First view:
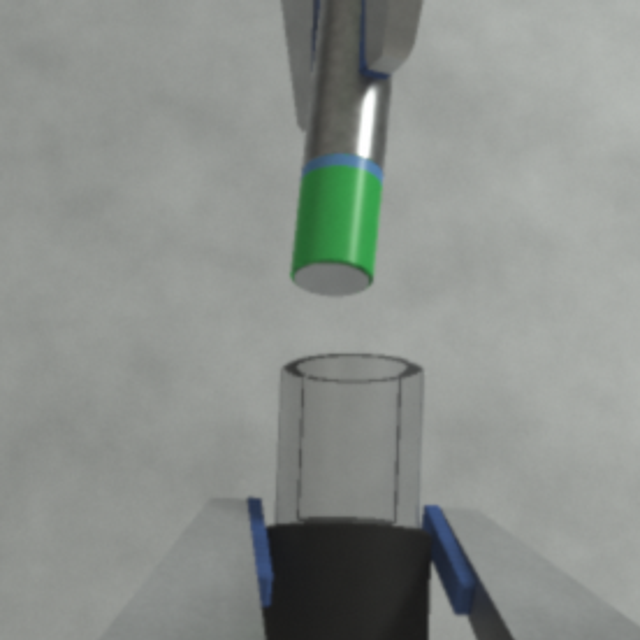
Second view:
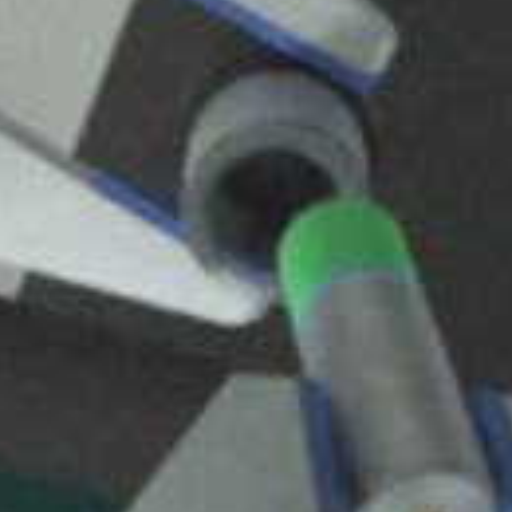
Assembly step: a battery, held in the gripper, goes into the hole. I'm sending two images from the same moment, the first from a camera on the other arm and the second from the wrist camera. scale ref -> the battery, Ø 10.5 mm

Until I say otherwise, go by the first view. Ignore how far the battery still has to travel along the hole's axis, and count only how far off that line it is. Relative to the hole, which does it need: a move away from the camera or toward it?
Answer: toward

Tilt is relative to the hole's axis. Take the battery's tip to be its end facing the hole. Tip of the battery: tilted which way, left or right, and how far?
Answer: 3° to the left

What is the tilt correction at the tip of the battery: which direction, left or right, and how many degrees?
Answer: Right, 3°

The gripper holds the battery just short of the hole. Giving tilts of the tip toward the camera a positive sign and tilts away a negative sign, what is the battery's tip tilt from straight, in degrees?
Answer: +9°
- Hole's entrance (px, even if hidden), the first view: (351, 368)
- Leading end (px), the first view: (331, 280)
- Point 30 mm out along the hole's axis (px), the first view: (360, 126)
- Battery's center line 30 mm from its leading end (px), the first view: (353, 66)
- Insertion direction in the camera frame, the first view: [-0.04, 1.00, -0.04]
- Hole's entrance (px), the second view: (276, 214)
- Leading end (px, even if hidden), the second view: (340, 253)
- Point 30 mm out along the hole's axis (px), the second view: (279, 324)
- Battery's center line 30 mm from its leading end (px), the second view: (394, 429)
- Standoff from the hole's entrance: 12.2 mm
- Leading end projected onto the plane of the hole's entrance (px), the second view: (335, 213)
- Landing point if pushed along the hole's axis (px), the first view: (327, 376)
